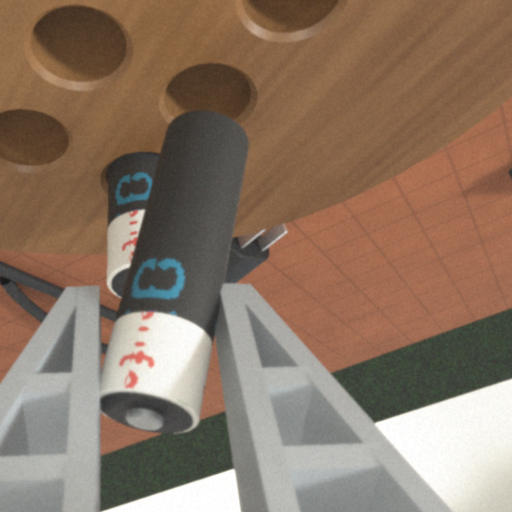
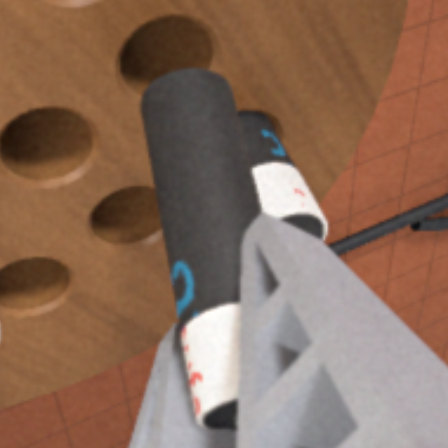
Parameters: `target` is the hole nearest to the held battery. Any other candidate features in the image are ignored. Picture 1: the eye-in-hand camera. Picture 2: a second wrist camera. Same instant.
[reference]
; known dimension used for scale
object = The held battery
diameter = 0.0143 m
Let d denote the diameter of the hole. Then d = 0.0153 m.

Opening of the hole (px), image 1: (208, 101)
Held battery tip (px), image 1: (207, 139)
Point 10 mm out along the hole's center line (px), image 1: (211, 144)
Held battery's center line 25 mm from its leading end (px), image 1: (180, 260)
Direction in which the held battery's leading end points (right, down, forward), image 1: [0.19, -0.83, 0.53]
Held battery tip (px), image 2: (186, 99)
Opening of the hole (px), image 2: (169, 63)
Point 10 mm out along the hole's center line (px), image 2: (187, 102)
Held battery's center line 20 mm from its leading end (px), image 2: (210, 208)
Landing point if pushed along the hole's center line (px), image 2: (171, 67)
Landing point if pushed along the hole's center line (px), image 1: (204, 104)
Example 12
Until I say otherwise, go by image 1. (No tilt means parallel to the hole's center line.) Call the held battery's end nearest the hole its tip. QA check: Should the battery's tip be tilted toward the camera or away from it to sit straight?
The tip should be tilted 2.2° toward the camera.
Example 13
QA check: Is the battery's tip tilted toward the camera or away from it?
The tip is tilted 2.2° away from the camera.
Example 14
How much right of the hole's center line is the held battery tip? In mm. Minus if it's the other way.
-0.7
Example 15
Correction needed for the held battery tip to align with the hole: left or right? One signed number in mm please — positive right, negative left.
0.7
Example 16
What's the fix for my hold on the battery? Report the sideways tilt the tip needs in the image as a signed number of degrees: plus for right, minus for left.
-13.2°
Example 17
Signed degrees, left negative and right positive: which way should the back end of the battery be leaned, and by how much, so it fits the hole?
+13.2°
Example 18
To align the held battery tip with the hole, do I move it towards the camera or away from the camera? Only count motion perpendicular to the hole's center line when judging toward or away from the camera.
Towards
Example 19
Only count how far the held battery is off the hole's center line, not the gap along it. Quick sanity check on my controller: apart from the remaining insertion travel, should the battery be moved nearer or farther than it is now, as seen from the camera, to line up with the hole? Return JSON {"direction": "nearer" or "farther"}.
{"direction": "nearer"}
